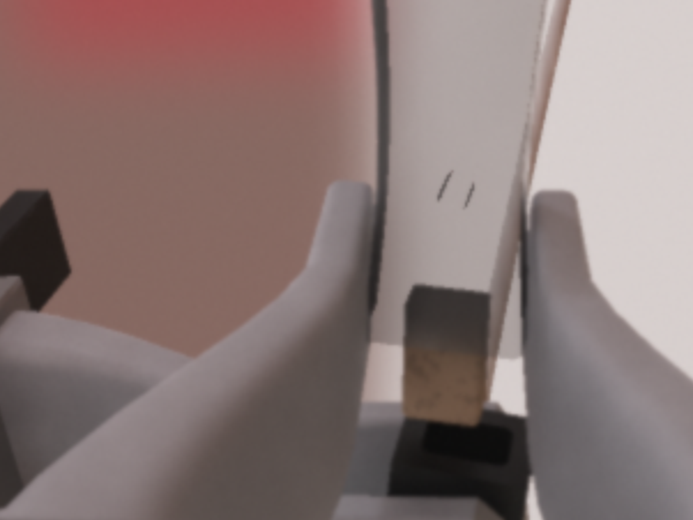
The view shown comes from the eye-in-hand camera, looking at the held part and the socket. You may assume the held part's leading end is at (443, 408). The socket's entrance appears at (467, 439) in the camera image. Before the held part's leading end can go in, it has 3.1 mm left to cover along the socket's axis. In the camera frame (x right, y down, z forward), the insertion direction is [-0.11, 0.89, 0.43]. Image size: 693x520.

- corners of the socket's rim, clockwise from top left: (429, 413), (514, 429), (507, 468), (419, 451)
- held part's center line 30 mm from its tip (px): (457, 99)
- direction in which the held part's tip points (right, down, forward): [-0.04, 0.94, 0.34]
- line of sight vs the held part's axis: 57°
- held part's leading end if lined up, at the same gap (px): (471, 413)
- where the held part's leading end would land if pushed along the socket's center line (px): (440, 434)
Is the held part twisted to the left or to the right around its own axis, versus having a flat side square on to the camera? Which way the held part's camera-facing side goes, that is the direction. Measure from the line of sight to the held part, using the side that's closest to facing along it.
left
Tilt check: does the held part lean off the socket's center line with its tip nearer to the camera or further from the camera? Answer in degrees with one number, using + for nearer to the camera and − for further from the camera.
5
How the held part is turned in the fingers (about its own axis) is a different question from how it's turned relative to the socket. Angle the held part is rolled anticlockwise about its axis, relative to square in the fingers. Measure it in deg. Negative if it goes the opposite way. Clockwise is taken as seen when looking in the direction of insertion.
-9
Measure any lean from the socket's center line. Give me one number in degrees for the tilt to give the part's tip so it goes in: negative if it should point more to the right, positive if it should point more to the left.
+4°
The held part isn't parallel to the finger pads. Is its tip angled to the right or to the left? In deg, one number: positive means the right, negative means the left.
0
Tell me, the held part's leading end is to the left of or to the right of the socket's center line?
left
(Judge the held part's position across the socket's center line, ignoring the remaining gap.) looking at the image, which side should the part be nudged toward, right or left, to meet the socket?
right
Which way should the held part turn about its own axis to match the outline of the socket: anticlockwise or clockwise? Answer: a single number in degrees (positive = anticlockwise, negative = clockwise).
1
